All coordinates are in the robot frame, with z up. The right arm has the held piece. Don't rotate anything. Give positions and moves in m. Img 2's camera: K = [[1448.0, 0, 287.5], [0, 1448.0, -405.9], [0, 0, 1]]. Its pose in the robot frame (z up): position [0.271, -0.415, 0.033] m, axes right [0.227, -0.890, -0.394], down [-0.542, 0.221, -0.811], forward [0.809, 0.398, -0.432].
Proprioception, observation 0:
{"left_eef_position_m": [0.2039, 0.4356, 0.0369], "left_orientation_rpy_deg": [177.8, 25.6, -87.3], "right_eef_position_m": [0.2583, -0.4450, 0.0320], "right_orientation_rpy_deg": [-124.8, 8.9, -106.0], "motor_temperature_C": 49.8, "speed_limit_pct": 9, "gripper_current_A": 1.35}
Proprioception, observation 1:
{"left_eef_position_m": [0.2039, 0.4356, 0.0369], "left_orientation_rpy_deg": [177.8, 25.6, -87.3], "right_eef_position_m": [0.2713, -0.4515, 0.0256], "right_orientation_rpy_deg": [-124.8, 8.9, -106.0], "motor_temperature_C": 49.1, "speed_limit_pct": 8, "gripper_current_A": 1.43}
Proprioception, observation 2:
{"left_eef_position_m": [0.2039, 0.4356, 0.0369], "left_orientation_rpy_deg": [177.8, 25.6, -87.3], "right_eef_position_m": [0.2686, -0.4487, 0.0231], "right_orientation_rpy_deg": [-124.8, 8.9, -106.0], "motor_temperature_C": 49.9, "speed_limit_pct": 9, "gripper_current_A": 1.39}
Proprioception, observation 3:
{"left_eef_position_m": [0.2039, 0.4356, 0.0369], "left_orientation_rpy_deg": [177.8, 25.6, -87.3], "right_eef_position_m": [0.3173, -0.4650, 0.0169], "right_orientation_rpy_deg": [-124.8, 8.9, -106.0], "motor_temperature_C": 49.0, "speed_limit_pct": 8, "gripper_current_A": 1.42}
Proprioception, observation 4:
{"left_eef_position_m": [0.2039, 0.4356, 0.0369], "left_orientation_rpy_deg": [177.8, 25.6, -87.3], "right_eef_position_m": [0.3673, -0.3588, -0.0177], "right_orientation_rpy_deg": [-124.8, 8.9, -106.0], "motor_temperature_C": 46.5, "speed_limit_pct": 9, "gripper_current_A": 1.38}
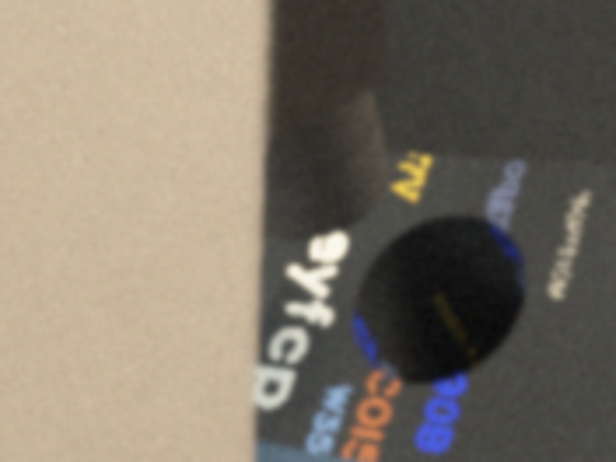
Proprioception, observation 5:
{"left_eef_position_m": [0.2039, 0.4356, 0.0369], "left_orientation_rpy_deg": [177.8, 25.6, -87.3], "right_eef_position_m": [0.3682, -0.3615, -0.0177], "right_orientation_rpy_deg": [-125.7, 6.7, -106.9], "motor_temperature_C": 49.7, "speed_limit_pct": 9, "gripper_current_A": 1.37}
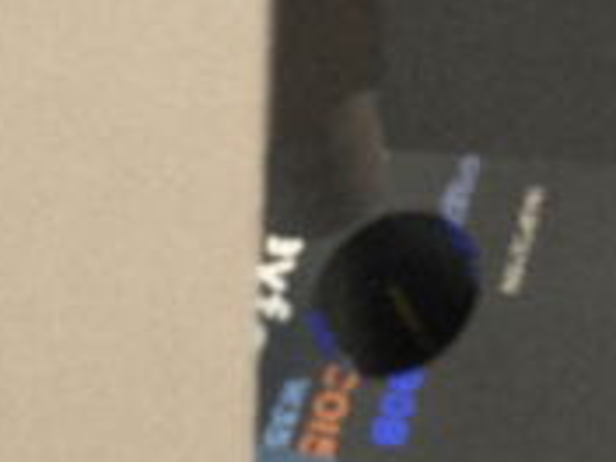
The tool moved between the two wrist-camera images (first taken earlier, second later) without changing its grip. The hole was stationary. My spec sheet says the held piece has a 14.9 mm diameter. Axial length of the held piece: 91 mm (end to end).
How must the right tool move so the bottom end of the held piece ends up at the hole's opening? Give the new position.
[0.3667, -0.3650, -0.0306]

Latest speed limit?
9%
